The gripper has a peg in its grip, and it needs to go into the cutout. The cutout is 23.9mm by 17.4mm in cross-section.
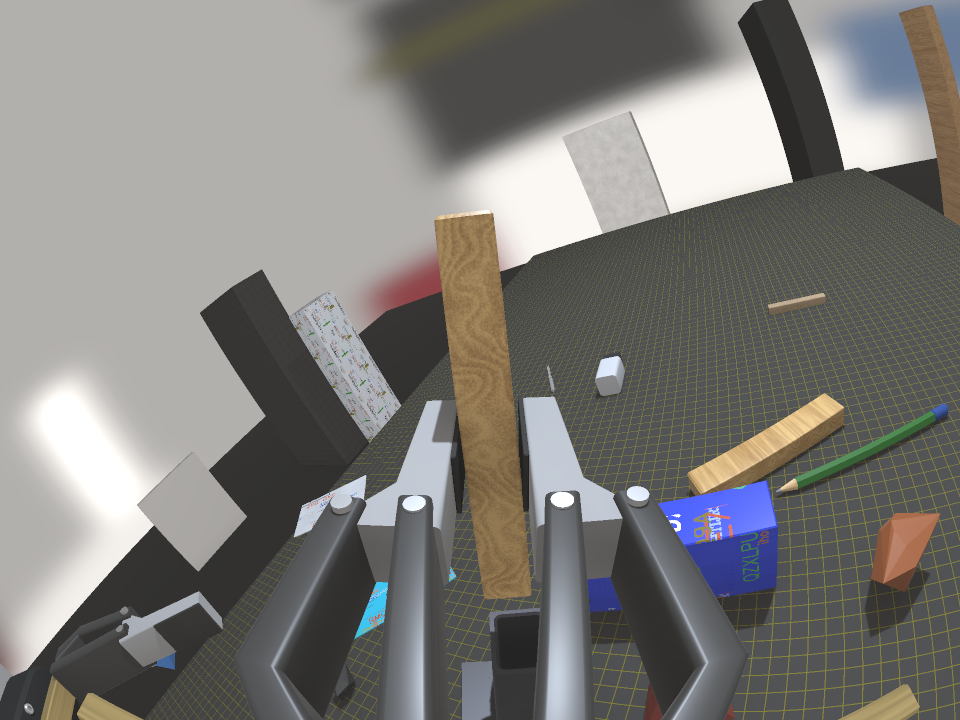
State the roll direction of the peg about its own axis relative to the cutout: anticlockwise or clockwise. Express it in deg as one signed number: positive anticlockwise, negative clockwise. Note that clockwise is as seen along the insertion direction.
-3
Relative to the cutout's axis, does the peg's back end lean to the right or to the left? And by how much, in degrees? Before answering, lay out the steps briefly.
Tip at [507, 579]
50 mm back along its center line: [491, 438]
If it were straight, that would be at [504, 457]
The difference has a component of 14.1 px to the left
At about 3.73 px/mm, that's 14.1 / 3.73 = 3.8 mm
Its back end leans asin(3.8 / 50) = 4° that way, so its tip points to the right
=> 4° left
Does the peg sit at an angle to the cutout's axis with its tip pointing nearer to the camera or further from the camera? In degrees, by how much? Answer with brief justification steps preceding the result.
Tip at [507, 579]
50 mm back along its center line: [491, 438]
If it were straight, that would be at [504, 457]
The difference has a component of 23.6 px further from the camera
At about 2.1 px/mm, that's 23.6 / 2.1 = 11.2 mm
Its back end leans asin(11.2 / 50) = 13° that way, so its tip points nearer to the camera
=> 13° nearer
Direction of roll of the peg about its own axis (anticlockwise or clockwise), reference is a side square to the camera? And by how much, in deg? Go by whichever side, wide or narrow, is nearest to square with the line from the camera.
4° clockwise
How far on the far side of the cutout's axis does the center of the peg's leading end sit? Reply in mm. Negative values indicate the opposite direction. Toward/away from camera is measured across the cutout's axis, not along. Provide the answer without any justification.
3.4
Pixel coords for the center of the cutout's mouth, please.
[521, 640]
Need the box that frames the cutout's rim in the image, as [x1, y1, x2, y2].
[496, 612, 549, 668]
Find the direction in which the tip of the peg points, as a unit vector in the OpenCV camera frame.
[0.11, 0.98, 0.16]
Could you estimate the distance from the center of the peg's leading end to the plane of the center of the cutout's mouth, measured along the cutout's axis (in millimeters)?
33.8
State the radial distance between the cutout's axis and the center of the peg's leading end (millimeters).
5.7
